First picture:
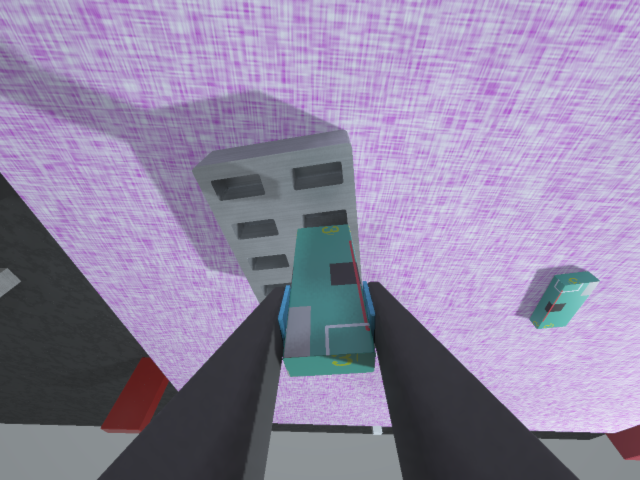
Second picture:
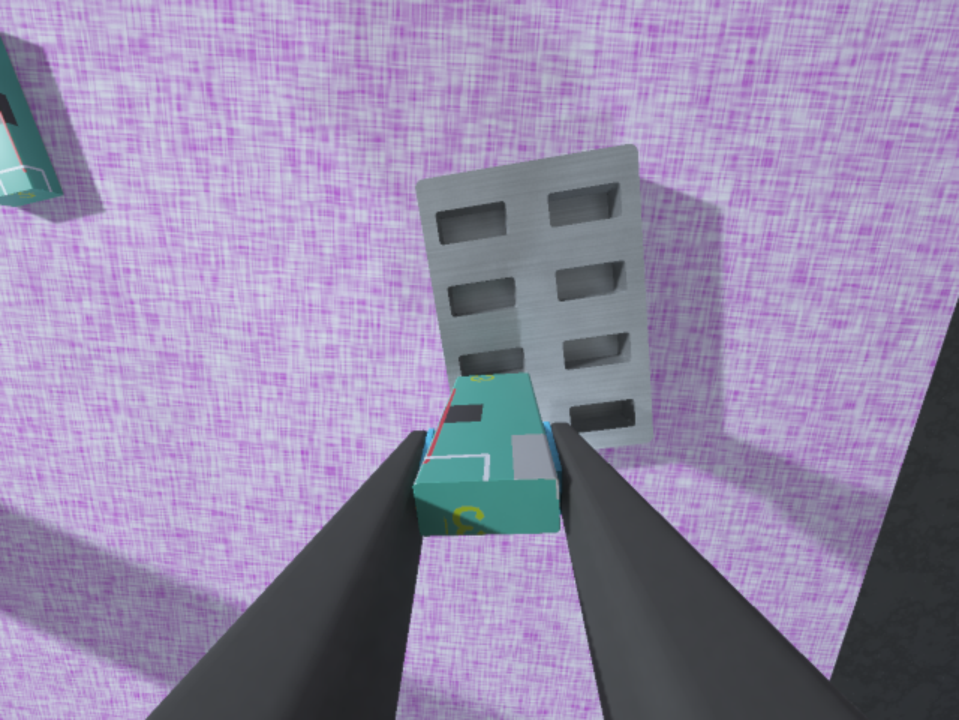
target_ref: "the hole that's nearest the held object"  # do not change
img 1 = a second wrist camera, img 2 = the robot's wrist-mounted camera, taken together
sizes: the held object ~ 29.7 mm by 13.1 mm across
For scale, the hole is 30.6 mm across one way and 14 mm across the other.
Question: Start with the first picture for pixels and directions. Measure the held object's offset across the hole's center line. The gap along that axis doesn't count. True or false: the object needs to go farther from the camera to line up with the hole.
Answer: True

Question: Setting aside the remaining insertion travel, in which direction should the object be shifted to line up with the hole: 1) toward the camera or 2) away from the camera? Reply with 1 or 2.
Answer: 2

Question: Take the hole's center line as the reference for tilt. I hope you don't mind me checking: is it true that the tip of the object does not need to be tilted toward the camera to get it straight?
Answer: No

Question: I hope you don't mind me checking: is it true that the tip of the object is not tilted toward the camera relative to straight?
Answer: Yes

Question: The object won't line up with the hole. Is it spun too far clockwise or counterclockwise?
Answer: It's spun 4° too far clockwise.

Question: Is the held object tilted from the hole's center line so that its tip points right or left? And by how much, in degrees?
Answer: 1° left
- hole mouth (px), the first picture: (324, 220)
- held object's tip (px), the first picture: (323, 235)
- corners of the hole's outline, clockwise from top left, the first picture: (300, 215), (346, 209), (348, 226), (304, 231)
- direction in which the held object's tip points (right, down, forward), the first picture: [-0.01, -0.59, 0.81]
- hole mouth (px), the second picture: (492, 365)
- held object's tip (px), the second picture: (493, 389)
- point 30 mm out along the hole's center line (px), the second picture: (492, 382)
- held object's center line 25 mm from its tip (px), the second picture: (492, 413)
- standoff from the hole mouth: 23 mm
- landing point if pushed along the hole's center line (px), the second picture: (493, 376)
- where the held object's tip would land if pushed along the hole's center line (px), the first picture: (323, 214)
